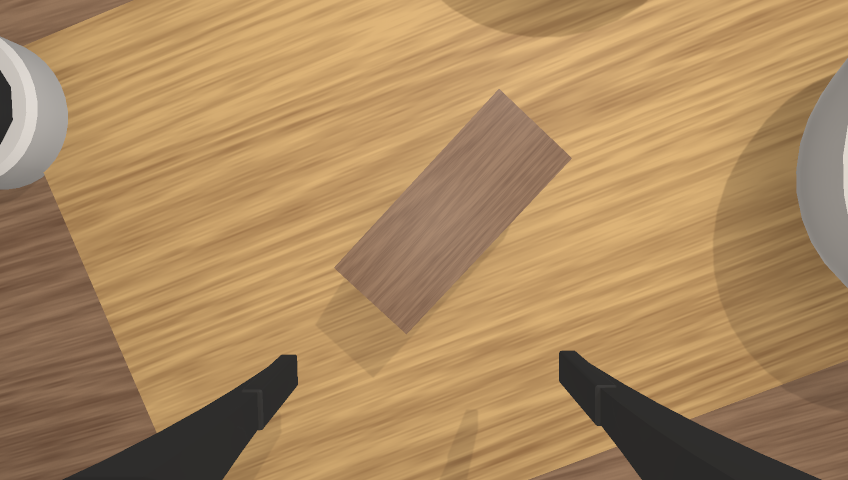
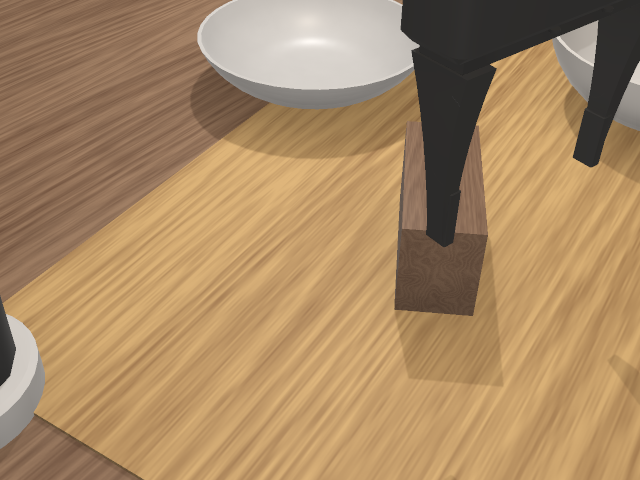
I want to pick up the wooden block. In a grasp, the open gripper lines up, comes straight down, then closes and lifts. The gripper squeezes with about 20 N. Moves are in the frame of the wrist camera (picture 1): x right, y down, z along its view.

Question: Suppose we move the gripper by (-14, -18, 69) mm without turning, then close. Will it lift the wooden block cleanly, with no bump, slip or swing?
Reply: No

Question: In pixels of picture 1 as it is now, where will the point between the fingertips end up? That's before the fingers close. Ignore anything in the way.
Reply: (402, 293)
